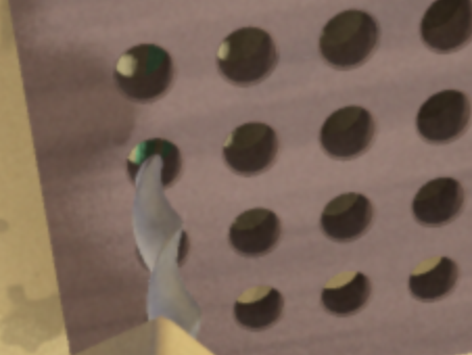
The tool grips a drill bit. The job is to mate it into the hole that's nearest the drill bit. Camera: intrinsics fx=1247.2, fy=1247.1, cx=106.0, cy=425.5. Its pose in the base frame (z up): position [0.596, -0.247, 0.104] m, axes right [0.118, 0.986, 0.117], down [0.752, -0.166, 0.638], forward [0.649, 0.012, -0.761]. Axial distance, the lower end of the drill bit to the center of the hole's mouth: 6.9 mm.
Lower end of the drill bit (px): [148, 173]
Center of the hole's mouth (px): [155, 165]
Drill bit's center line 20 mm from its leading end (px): [172, 299]
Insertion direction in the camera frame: [-0.12, -0.64, 0.76]
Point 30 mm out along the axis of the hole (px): [199, 311]
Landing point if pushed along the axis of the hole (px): [140, 144]
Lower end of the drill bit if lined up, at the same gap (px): [164, 194]
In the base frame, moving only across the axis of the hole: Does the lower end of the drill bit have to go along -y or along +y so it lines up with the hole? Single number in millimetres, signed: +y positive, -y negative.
1
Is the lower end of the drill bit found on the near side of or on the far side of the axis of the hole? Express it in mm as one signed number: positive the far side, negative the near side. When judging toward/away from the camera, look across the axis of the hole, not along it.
-3
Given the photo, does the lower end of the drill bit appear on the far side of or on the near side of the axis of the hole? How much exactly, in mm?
Near side, 3 mm
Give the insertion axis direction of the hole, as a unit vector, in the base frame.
[0.00, 0.00, -1.00]
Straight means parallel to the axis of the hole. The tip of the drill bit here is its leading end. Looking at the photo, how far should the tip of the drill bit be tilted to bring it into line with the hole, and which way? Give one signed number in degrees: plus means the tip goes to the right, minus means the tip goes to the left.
-3.8°
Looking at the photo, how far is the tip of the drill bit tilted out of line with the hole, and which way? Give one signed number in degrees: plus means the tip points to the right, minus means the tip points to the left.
3.8°
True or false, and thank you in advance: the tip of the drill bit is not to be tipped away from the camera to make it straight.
False
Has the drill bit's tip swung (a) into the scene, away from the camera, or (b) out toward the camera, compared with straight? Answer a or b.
b
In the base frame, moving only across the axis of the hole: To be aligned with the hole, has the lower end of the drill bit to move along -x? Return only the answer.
No
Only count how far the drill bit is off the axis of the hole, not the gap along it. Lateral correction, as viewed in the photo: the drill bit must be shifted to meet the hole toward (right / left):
Right
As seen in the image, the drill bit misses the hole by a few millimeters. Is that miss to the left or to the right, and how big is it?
To the left, 1 mm
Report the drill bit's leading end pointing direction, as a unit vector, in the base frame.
[-0.17, 0.04, -0.99]
